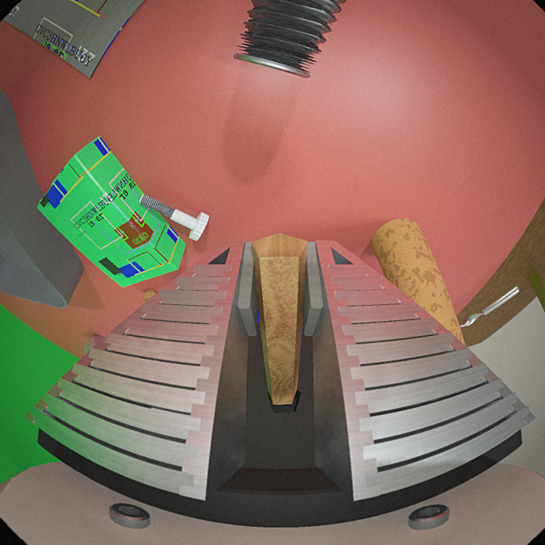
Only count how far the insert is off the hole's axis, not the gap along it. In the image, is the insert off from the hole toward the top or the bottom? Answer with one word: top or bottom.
top
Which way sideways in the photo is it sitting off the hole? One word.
left
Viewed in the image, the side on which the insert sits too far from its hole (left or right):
Left
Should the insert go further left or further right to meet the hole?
right
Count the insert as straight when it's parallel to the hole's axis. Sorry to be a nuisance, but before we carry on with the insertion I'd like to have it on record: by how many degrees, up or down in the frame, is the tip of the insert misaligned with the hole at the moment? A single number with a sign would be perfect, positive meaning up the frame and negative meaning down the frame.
-17°
